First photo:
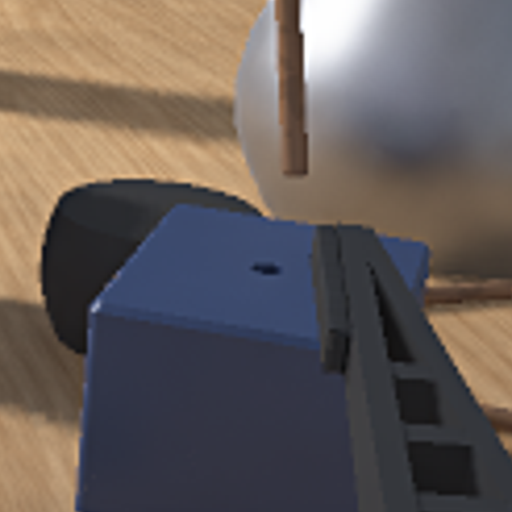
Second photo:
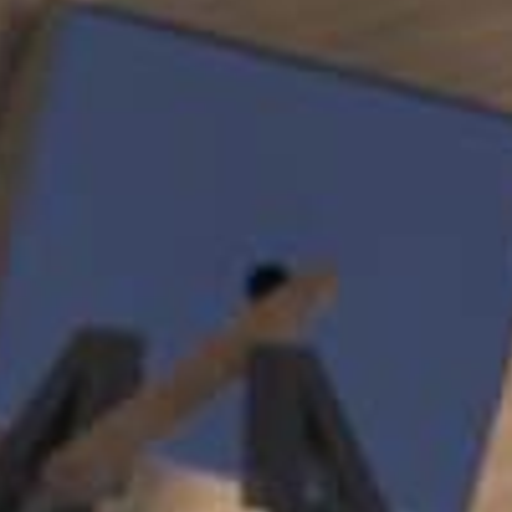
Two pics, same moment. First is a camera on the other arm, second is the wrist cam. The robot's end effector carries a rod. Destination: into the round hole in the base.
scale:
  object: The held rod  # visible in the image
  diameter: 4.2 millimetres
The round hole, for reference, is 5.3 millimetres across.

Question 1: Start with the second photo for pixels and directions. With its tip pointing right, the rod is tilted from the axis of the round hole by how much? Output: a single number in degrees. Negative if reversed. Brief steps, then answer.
Tip at [322, 282]
50 mm back along its center line: [147, 418]
If it were straight, that would be at [357, 348]
The difference has a component of 209.2 px left
At about 13.12 px/mm, that's 209.2 / 13.12 = 15.9 mm
Its rear end leans asin(15.9 / 50) = 19° that way, so its tip points right
Answer: 19

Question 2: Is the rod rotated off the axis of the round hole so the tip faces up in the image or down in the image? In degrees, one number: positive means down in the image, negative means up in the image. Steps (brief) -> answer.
Tip at [322, 282]
50 mm back along its center line: [147, 418]
If it were straight, that would be at [357, 348]
The difference has a component of 75.7 px down in the image
At about 12.97 px/mm, that's 75.7 / 12.97 = 5.8 mm
Its rear end leans asin(5.8 / 50) = 7° that way, so its tip points up in the image
Answer: -7

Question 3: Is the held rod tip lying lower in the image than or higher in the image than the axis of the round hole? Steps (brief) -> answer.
Tip at [322, 282], round hole at [269, 286]
Gap along the axis ≈ 17.5 mm
Pushed straight in, it lands at [314, 266]
Its miss has a component of 20.0 px up in the image
Scale that way ≈ 9.05 px/mm
Offset = 20.0 / 9.05 = 2.2 mm
Answer: higher

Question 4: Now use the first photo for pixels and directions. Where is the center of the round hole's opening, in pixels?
[267, 269]

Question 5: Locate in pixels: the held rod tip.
[295, 176]

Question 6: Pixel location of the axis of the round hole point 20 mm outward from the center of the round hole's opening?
[280, 152]

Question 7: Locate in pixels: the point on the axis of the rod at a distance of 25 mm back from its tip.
[289, 19]

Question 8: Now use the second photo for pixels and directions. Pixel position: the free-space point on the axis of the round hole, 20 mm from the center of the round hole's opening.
[274, 306]

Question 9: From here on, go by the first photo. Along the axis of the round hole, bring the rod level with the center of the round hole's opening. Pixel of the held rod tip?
[283, 280]
